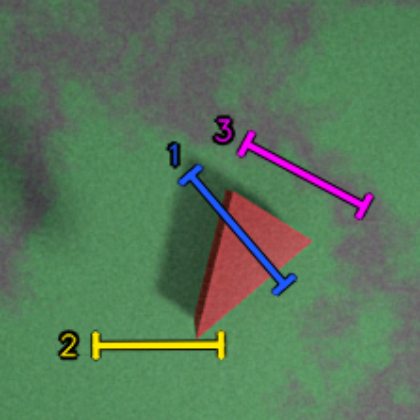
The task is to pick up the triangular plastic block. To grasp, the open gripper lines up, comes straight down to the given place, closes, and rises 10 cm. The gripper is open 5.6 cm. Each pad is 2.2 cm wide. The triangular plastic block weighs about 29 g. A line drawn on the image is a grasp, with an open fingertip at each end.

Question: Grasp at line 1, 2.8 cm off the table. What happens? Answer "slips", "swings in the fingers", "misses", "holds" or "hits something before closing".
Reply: holds
